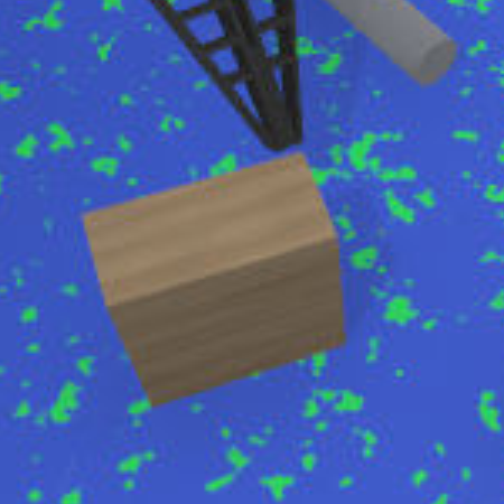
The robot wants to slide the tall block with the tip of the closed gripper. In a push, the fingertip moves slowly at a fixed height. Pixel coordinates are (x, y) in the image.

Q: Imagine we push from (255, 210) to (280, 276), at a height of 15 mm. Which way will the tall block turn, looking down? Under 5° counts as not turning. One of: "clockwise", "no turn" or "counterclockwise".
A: clockwise
